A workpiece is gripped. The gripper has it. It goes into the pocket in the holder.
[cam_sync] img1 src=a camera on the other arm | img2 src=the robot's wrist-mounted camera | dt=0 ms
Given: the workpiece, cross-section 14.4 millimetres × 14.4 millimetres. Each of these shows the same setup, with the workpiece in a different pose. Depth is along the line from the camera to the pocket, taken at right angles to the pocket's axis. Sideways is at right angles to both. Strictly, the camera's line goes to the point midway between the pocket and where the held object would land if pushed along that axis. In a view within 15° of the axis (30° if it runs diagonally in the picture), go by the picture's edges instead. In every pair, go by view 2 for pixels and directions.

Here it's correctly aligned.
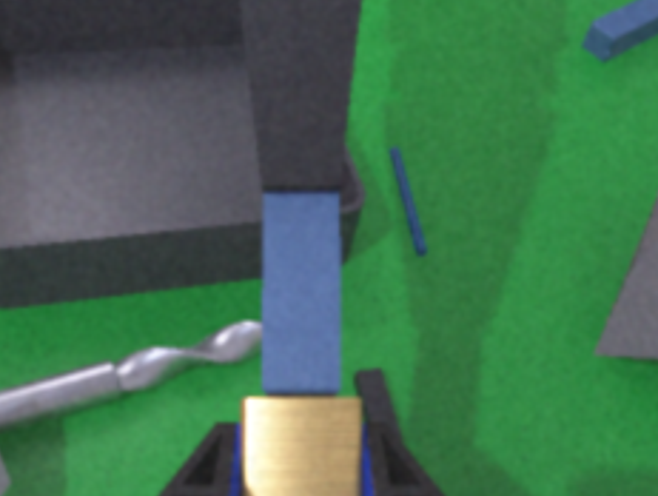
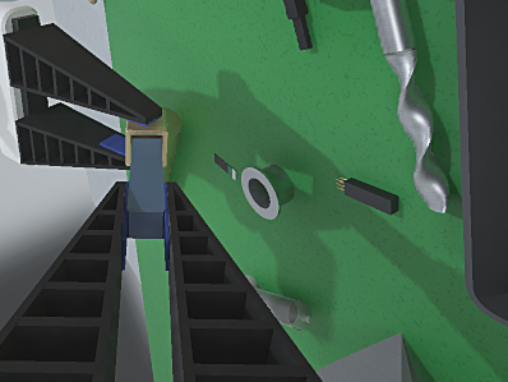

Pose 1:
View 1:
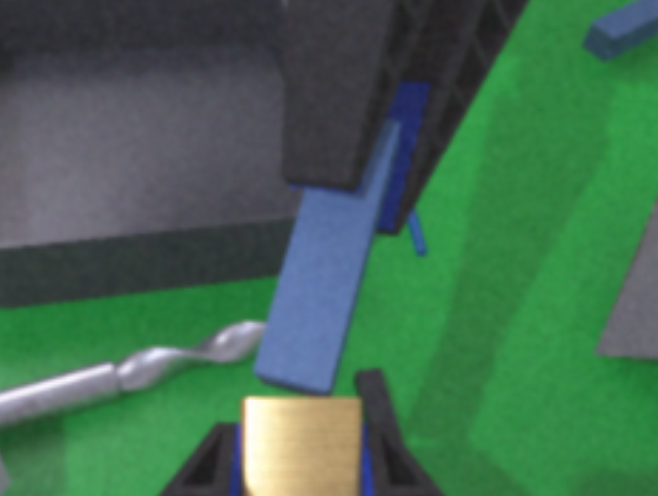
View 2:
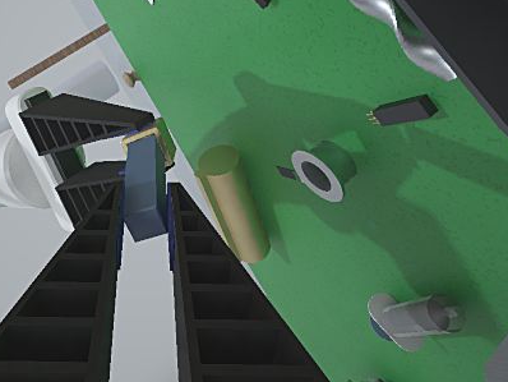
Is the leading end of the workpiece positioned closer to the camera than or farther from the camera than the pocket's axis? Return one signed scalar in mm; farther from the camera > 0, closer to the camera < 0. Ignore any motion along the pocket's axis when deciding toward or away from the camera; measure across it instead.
-2

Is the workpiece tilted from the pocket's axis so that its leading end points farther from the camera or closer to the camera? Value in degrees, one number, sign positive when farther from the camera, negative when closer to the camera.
-9

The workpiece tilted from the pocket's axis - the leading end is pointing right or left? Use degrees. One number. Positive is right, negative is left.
-13

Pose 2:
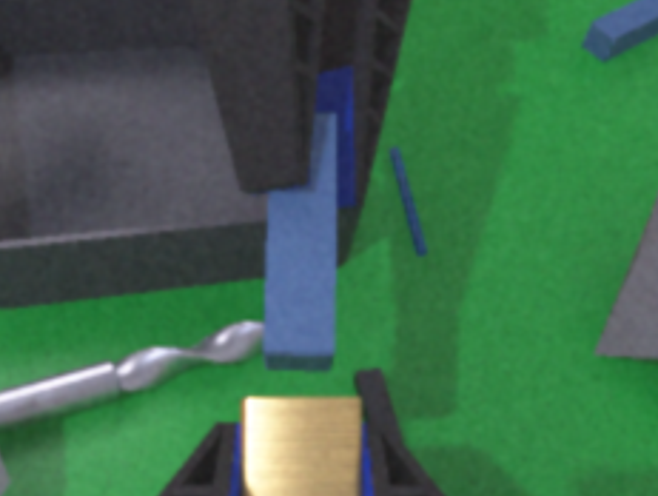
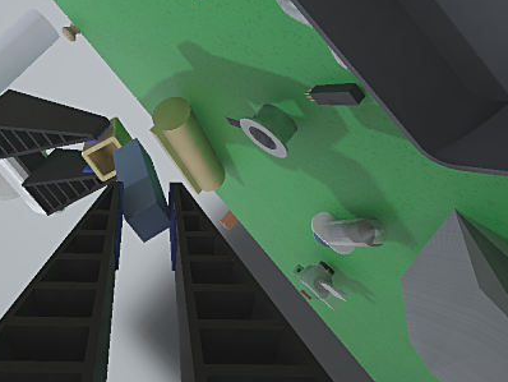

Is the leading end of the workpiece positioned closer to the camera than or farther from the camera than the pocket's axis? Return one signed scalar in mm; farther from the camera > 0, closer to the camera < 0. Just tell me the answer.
-9

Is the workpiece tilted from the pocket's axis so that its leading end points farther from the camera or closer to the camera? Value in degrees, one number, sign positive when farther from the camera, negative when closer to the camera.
+4

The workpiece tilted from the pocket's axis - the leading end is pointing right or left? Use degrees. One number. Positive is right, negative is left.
-8

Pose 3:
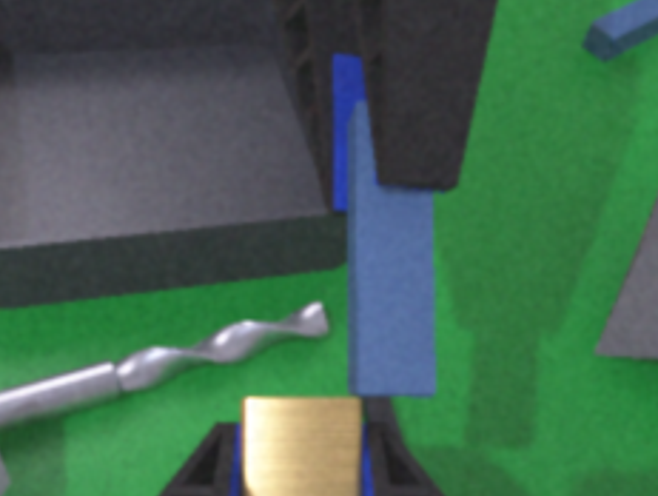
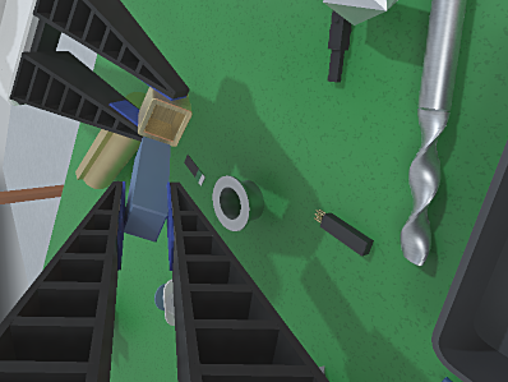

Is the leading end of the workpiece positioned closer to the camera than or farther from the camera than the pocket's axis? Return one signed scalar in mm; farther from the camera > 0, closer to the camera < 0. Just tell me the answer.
+15

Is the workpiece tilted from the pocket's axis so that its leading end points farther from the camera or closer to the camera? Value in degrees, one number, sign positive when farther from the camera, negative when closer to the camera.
+1

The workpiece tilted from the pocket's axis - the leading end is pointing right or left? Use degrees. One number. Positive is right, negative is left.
+4

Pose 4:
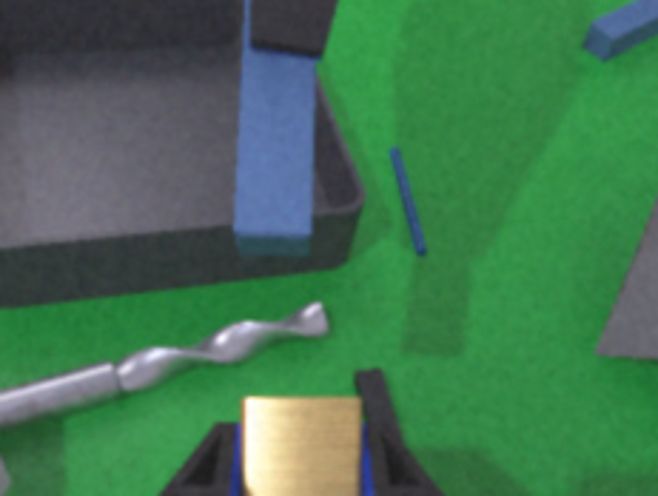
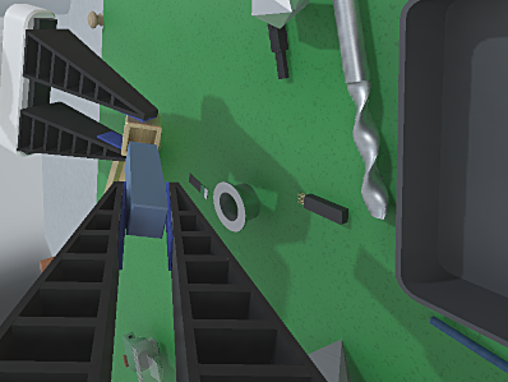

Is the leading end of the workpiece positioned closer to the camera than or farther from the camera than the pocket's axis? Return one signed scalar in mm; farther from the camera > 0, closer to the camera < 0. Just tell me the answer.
-6

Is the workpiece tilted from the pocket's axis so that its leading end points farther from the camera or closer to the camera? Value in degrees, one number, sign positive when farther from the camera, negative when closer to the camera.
-2

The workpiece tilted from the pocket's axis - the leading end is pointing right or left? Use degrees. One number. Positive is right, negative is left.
-3

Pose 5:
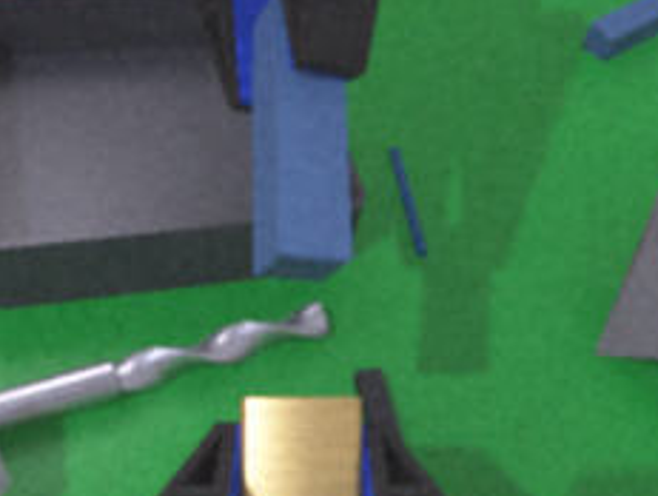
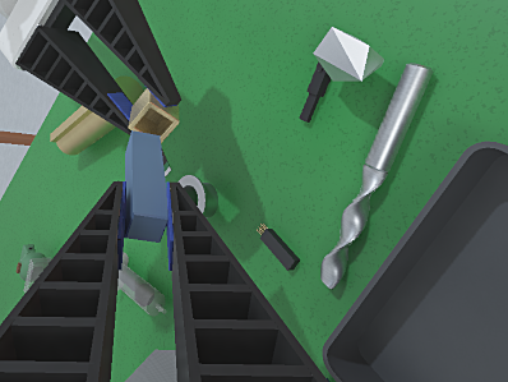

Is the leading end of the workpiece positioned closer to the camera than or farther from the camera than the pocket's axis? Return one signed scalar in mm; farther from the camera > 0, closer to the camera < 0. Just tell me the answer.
-3

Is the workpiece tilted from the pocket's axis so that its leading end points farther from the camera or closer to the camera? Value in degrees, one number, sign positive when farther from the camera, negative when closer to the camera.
-2

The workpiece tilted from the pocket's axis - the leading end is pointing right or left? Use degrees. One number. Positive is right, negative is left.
-5
